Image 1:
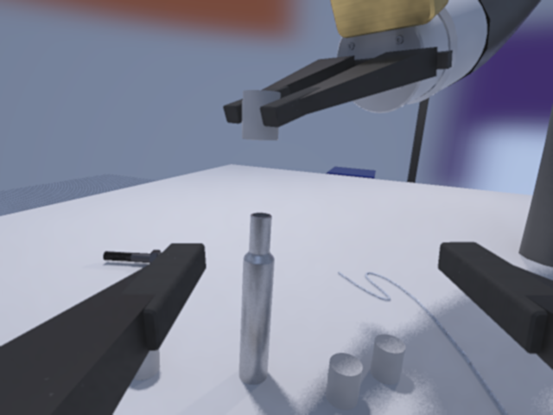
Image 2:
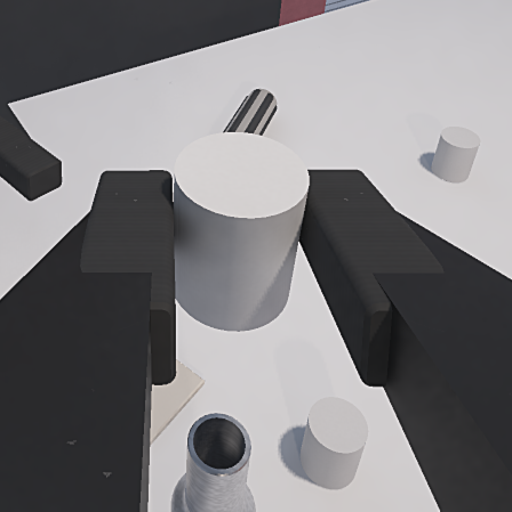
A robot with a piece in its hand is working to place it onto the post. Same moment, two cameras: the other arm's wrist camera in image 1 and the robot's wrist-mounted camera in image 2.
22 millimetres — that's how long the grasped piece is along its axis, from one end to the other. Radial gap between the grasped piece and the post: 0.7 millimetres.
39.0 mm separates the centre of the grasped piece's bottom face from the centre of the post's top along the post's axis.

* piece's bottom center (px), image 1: (260, 139)
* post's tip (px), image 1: (261, 215)
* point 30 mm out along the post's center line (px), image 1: (264, 157)
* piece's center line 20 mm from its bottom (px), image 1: (261, 96)
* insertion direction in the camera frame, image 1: [-0.06, 0.97, 0.25]
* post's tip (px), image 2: (219, 442)
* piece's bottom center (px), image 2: (229, 283)
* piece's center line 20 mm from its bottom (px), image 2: (239, 182)
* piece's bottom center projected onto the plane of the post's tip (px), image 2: (217, 424)
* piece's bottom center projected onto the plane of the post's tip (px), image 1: (256, 216)
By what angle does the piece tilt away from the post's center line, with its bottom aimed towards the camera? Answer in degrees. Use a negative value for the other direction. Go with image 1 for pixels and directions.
0
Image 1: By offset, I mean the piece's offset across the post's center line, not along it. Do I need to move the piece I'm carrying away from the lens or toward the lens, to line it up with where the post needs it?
I need to move it away from the lens.
